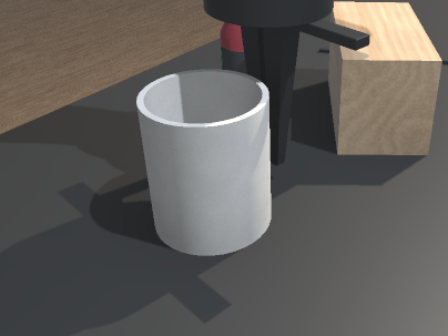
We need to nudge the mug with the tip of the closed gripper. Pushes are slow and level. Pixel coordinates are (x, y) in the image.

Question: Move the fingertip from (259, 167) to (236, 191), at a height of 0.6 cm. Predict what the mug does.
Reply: It slides, and turns clockwise by about 15° (seen from above).
